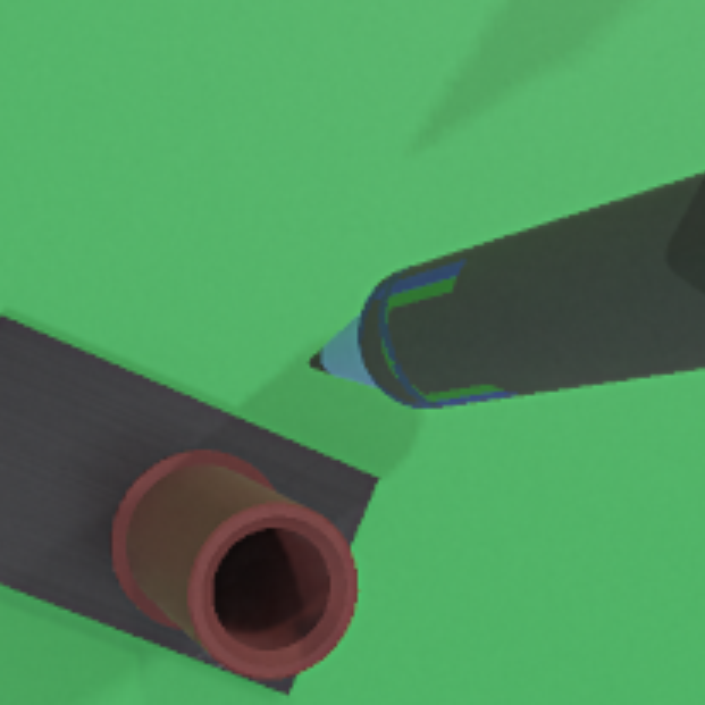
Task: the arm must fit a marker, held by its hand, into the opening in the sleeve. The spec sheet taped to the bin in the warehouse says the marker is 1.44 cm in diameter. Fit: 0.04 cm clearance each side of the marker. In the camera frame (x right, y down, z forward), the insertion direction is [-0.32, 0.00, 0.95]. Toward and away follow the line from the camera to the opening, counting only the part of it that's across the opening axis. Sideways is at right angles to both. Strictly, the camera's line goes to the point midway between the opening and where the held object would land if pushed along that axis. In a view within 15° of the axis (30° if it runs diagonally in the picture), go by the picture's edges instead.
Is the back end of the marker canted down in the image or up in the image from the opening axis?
up

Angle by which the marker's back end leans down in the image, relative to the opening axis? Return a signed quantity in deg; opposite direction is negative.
-10

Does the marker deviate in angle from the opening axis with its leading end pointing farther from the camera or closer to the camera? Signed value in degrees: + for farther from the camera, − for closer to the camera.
-1

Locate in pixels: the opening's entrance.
[275, 591]

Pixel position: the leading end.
[314, 362]

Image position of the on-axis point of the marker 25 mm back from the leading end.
[404, 342]

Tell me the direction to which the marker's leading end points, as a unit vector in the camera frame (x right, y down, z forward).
[-0.39, 0.15, 0.91]

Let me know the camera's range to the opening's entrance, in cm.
23.1 cm

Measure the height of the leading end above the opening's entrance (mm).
16.4

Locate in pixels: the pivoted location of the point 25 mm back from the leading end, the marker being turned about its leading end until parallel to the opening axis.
[385, 378]

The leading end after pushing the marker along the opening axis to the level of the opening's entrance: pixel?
[276, 354]
